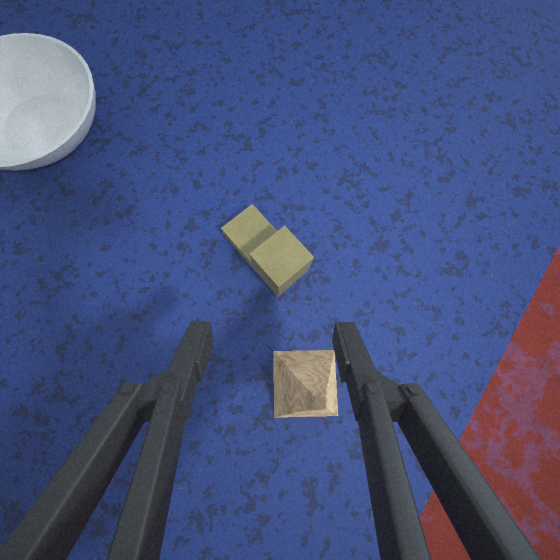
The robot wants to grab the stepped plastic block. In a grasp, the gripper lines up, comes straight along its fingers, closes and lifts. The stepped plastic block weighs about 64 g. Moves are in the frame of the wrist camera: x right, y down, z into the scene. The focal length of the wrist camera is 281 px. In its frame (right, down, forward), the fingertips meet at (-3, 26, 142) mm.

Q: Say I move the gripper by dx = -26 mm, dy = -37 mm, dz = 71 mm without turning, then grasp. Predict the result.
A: A finger hits the stepped plastic block on the way in.
